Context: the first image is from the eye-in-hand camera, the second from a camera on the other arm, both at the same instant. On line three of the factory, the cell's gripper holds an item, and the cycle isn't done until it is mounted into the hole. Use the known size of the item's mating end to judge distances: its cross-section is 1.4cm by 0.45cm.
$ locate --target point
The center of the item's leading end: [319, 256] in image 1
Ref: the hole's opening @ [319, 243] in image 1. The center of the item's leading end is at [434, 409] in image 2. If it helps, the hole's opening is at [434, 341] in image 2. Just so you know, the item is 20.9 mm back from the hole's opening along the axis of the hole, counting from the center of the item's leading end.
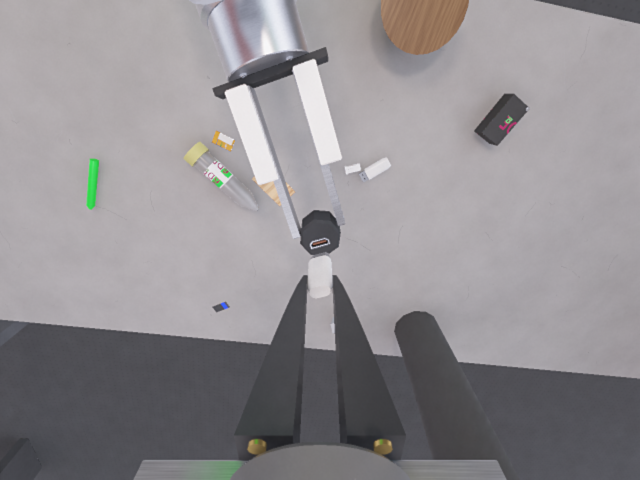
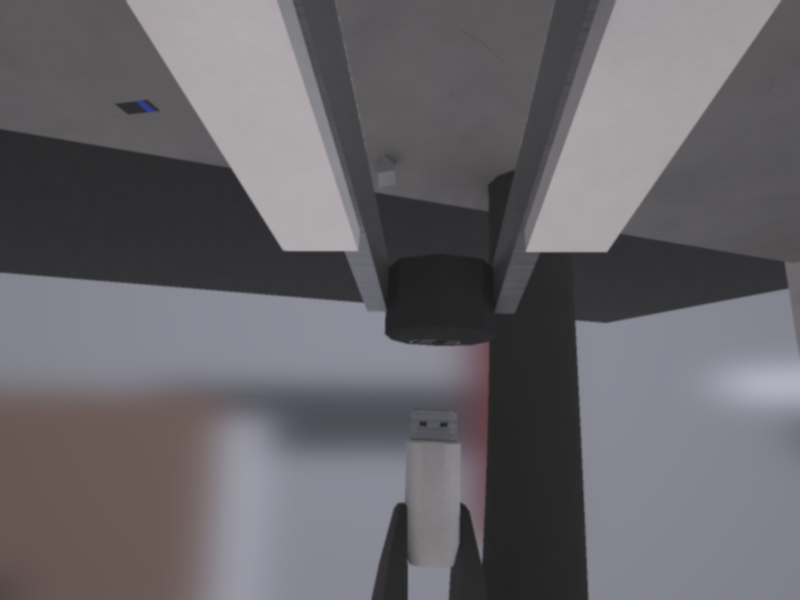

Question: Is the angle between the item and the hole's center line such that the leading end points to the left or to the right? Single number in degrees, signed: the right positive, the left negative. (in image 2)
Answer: 0
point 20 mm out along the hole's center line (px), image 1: [319, 255]
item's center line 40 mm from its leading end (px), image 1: [320, 288]
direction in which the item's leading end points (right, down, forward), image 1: [0.00, -0.45, 0.89]
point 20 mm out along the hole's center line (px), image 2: [433, 406]
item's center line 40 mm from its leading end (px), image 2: [431, 550]
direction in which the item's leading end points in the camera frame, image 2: [0.04, -0.98, 0.20]
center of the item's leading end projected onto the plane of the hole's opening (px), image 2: [435, 341]
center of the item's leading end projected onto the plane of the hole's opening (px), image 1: [319, 243]
